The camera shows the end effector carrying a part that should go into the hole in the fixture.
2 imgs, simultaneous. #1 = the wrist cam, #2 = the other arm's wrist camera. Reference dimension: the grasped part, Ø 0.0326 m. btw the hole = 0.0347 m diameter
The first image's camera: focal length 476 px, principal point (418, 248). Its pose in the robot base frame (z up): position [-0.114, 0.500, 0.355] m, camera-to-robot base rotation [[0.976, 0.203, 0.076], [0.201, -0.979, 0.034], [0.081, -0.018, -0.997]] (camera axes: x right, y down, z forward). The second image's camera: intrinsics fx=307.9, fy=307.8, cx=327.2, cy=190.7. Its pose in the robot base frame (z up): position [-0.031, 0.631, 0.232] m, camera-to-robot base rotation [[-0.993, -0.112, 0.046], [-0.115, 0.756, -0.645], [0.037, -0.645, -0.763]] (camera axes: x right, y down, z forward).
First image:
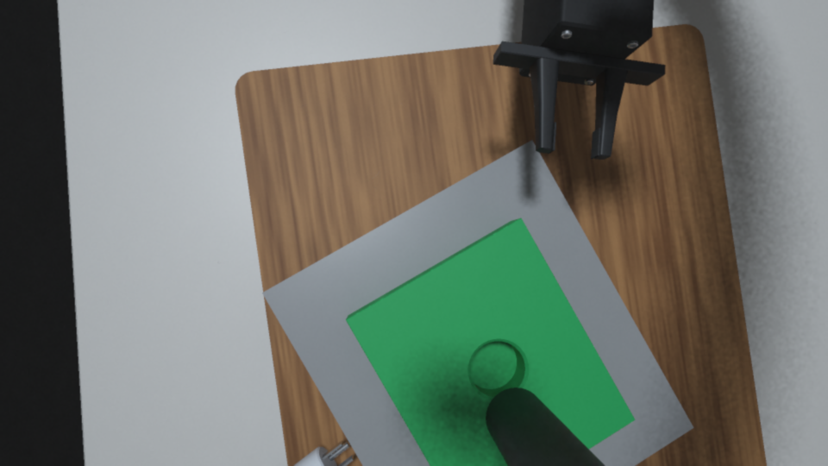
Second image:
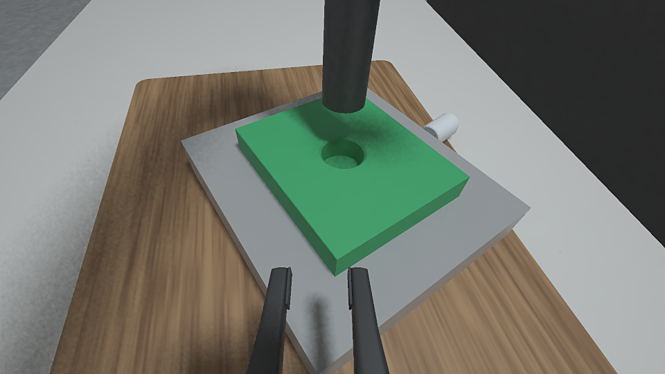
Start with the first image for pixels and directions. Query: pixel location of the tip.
(515, 417)
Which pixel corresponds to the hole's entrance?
(498, 369)
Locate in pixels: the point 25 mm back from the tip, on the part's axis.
(529, 436)
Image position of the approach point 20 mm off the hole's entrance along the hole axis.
(507, 378)
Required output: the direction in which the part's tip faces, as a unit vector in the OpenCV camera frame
[-0.08, -0.02, 1.00]
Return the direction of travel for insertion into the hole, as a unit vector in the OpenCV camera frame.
[-0.08, 0.02, 1.00]
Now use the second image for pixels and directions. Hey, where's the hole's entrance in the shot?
(342, 151)
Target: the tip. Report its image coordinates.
(343, 100)
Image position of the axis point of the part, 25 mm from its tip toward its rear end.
(346, 68)
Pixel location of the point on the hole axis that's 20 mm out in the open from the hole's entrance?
(344, 132)
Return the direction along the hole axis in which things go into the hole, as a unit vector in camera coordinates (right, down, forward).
[-0.04, 0.65, 0.76]
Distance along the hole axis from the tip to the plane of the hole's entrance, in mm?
35.3 mm
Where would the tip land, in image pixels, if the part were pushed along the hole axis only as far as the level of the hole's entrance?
(340, 137)
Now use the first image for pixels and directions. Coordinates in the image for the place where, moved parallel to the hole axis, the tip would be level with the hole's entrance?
(499, 398)
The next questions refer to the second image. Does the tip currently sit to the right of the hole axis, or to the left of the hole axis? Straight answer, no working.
left
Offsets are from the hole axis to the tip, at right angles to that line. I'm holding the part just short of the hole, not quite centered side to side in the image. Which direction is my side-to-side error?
Leftward.
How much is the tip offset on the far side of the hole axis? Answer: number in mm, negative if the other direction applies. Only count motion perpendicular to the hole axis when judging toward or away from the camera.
+17.0
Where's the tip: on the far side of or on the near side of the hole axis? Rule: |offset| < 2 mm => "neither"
far side
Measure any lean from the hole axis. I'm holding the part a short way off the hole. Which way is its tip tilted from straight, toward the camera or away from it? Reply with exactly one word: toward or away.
toward
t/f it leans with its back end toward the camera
false
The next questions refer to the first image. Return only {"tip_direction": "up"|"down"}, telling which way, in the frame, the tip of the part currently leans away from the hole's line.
{"tip_direction": "up"}
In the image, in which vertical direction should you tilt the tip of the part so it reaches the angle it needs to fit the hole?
Down
